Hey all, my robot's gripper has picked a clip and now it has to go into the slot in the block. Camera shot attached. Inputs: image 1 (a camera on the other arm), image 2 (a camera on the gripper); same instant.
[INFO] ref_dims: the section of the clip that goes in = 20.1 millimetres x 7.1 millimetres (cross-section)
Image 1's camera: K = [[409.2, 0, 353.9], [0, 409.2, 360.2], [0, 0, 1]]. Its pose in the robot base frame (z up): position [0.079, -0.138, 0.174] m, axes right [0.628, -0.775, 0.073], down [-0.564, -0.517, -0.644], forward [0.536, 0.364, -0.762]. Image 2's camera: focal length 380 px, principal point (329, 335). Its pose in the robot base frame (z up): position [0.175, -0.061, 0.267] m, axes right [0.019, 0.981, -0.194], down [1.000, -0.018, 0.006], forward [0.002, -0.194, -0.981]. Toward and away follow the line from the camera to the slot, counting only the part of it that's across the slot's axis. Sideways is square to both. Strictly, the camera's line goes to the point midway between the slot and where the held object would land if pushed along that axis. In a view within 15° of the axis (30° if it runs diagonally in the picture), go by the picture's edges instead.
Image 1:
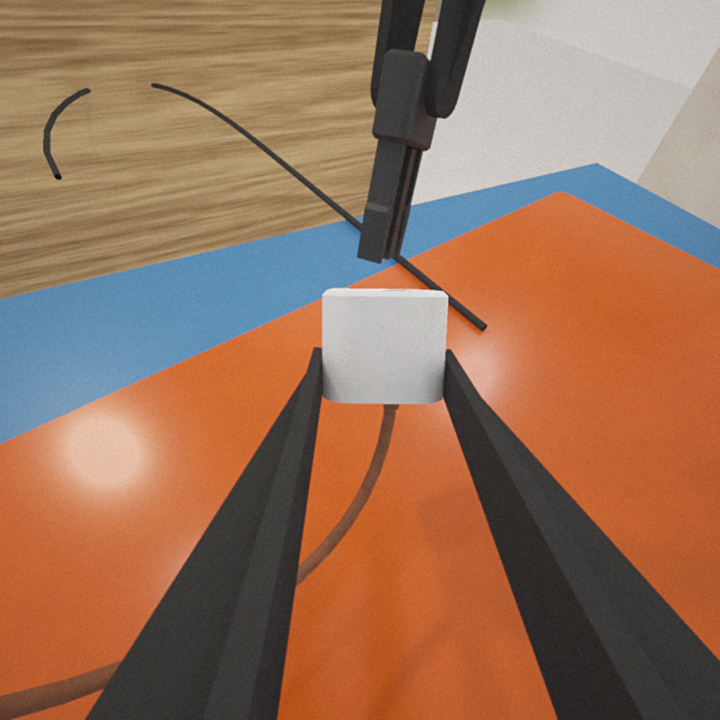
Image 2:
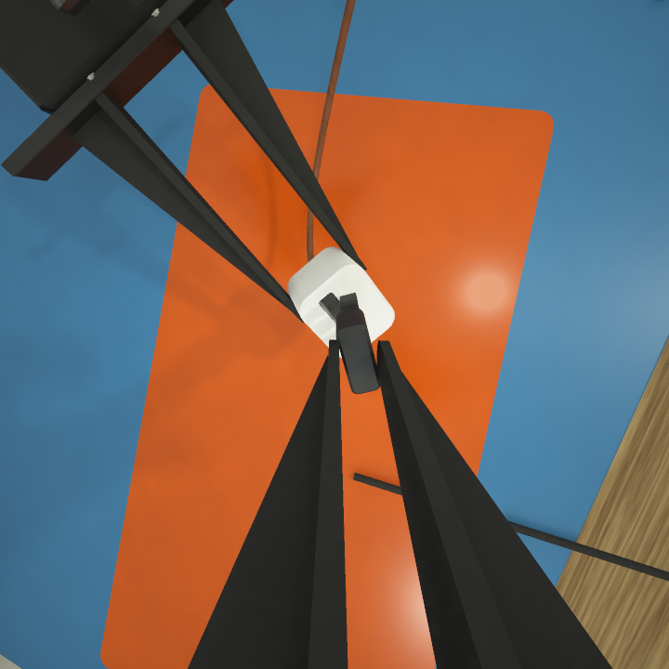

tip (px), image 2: (352, 313)
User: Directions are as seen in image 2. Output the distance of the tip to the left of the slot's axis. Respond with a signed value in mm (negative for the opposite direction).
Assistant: -4.9
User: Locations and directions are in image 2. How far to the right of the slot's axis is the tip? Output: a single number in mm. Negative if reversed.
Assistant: 4.9
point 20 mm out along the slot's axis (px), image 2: (352, 332)
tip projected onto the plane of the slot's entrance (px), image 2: (345, 304)
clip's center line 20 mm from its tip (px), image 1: (394, 184)
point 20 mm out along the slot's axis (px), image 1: (396, 221)
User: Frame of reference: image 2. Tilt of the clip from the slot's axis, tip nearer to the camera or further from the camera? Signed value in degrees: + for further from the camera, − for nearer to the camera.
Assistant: 15
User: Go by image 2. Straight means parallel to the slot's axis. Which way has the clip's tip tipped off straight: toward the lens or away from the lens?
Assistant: Away from the lens, by 15°.
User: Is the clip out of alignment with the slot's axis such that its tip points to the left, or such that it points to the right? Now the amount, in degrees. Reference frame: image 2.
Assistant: right, 10°
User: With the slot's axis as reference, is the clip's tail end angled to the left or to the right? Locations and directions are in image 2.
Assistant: left
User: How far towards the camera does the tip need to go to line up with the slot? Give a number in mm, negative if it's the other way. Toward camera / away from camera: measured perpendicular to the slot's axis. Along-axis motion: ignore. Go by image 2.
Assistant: -0.7
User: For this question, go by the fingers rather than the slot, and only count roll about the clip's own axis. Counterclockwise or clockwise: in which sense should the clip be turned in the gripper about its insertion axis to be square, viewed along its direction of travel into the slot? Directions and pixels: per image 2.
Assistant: Clockwise
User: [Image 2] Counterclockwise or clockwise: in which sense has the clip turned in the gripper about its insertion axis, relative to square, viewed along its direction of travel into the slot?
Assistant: Counterclockwise
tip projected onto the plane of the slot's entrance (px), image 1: (378, 290)
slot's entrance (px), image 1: (394, 290)
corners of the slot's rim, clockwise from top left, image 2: (317, 302), (331, 291), (357, 321), (343, 332)
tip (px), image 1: (379, 256)
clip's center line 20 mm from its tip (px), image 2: (354, 330)
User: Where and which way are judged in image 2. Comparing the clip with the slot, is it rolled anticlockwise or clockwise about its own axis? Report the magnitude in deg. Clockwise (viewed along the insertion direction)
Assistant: clockwise, 23°
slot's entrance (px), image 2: (337, 312)
